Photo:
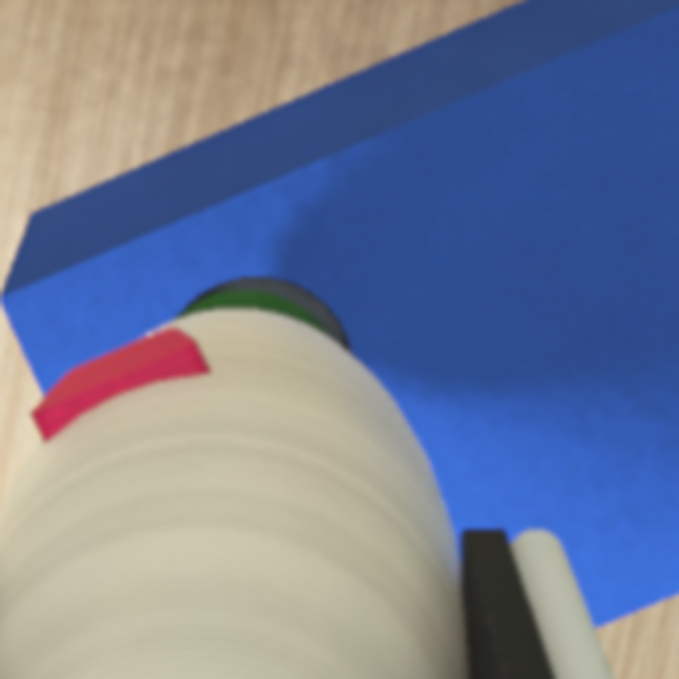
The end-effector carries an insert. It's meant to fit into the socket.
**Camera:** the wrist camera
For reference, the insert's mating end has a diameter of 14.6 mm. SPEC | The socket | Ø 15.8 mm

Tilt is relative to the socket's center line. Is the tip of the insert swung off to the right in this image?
Yes.
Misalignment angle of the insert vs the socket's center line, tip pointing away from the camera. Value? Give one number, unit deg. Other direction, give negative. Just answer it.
-1
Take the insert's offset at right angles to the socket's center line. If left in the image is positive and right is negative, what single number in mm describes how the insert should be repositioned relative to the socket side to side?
-1 mm
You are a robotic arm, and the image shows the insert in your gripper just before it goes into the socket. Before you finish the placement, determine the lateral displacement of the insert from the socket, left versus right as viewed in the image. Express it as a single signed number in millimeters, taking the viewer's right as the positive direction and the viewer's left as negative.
-1 mm
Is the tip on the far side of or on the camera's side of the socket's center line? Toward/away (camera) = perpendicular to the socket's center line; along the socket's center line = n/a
camera's side
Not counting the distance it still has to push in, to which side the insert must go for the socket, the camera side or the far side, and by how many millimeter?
To the far side, 5 mm.
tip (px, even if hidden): [246, 382]
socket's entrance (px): [256, 371]
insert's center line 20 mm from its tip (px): [235, 477]
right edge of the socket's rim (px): [350, 366]
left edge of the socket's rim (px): [162, 376]
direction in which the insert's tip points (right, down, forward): [0.04, -0.16, 0.99]
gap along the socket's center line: 21 mm
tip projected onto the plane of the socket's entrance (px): [242, 310]
